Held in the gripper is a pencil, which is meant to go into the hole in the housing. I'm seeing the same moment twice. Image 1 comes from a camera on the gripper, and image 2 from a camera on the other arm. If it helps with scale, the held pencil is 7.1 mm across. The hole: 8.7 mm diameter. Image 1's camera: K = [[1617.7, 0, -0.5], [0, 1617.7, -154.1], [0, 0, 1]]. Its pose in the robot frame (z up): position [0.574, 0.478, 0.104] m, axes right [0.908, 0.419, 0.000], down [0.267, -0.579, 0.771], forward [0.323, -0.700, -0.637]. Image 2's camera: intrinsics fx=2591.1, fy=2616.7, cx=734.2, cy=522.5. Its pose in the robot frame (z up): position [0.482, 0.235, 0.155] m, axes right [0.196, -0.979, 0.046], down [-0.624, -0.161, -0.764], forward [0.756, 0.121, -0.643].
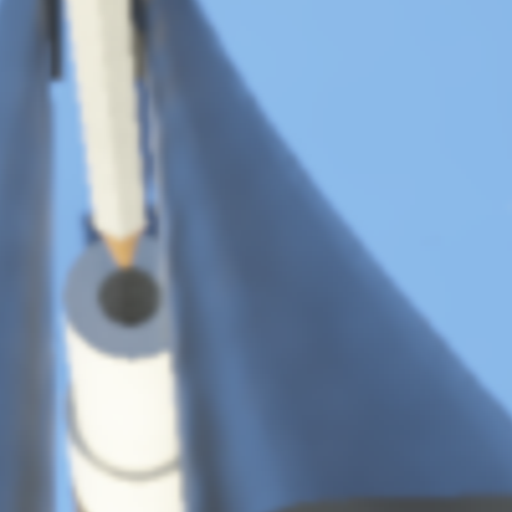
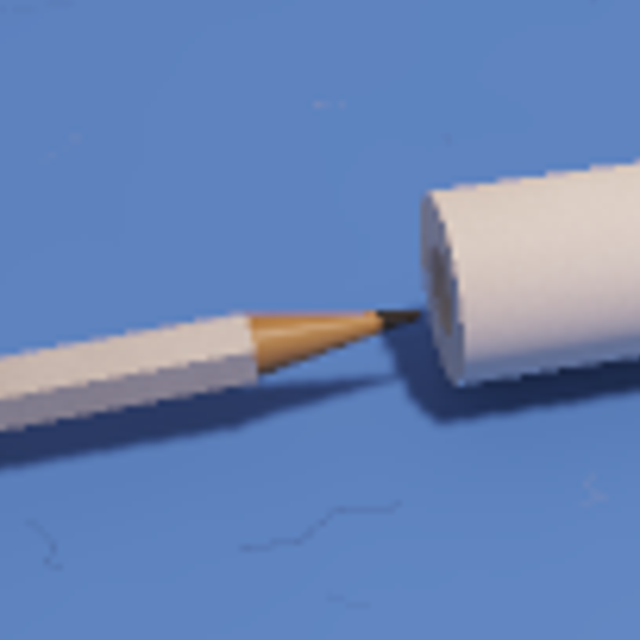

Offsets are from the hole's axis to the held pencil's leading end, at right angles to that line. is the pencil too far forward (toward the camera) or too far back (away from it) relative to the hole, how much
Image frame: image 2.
too far back, 1 mm

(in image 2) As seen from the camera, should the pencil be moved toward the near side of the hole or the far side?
near

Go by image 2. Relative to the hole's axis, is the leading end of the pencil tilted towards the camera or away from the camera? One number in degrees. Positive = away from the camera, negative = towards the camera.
0
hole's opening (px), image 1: (129, 296)
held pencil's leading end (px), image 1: (125, 273)
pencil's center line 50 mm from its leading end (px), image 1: (105, 69)
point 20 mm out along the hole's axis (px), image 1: (126, 229)
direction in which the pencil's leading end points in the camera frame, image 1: [0.10, 0.66, 0.75]
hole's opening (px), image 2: (441, 289)
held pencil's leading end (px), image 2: (420, 315)
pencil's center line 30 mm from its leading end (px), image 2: (104, 374)
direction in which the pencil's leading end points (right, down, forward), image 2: [0.94, -0.20, 0.26]
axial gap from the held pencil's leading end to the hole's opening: 2 mm
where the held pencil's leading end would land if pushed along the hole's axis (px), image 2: (442, 311)
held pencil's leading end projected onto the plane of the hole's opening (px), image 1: (126, 280)
